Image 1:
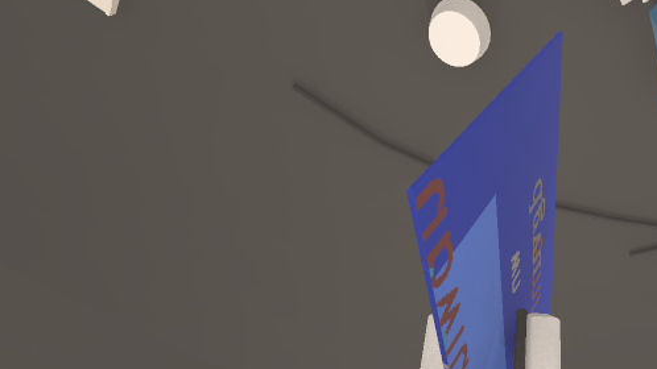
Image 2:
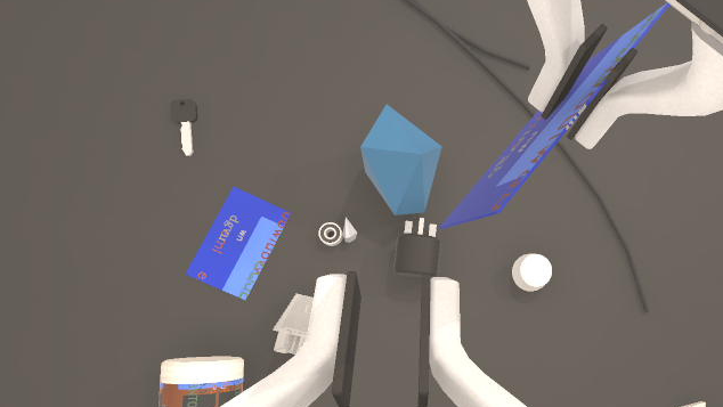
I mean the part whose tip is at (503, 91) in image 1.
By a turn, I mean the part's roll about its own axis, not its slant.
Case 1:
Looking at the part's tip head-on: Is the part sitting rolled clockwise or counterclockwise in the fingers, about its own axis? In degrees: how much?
Clockwise, 18.6 deg

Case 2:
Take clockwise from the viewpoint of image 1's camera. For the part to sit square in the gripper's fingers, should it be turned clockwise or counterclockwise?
Counterclockwise

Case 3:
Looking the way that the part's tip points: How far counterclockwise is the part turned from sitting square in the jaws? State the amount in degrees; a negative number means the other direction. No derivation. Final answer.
18.6
